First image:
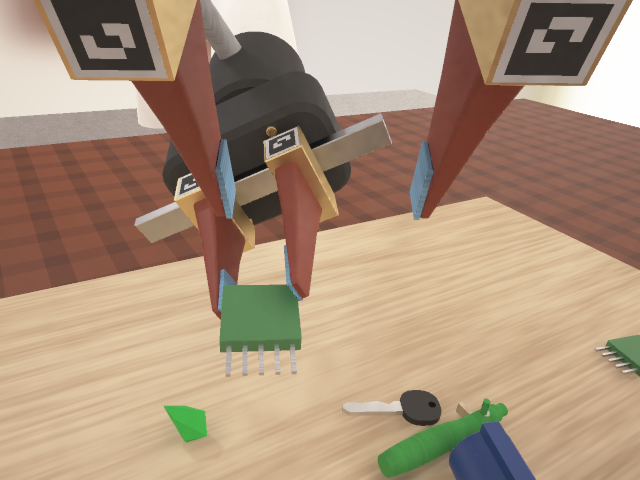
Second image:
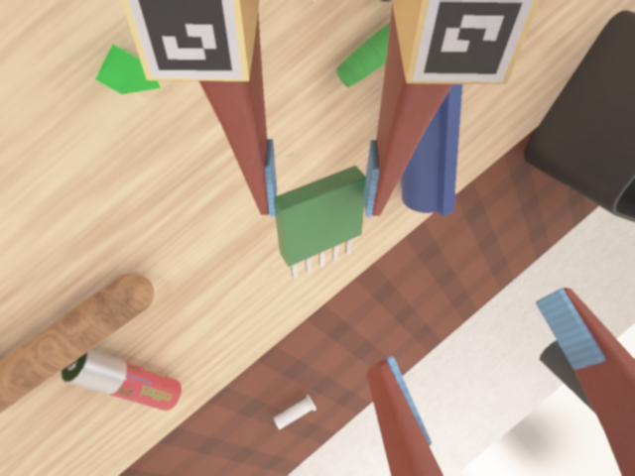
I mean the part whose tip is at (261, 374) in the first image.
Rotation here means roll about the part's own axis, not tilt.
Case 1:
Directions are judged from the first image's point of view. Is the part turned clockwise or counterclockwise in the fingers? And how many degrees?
28.3° clockwise
